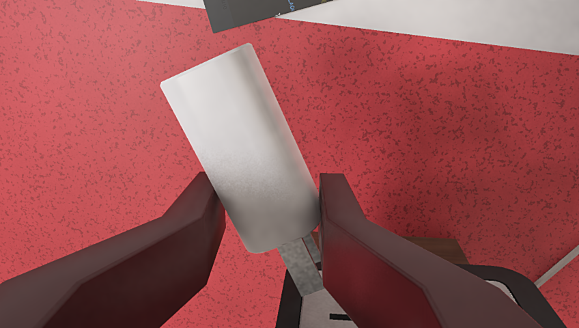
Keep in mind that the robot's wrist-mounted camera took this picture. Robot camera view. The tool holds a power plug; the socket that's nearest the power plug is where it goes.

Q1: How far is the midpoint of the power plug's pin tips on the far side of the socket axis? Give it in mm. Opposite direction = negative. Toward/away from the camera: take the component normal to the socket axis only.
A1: 4

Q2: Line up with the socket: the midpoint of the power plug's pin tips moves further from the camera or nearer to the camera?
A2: Nearer

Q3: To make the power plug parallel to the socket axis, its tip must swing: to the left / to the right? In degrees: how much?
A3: 24° left

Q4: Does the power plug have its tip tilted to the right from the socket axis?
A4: Yes

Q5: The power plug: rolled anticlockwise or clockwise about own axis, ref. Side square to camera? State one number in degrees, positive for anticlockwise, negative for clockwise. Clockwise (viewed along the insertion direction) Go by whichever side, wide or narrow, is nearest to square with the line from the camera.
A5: -13
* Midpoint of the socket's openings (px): [343, 300]
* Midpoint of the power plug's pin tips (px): [313, 276]
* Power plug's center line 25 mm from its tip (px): [273, 195]
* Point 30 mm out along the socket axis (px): [349, 191]
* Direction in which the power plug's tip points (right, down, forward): [0.40, 0.88, 0.27]
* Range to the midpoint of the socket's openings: 11.5 cm
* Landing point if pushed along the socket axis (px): [312, 289]
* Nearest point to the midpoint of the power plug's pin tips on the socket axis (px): [344, 287]
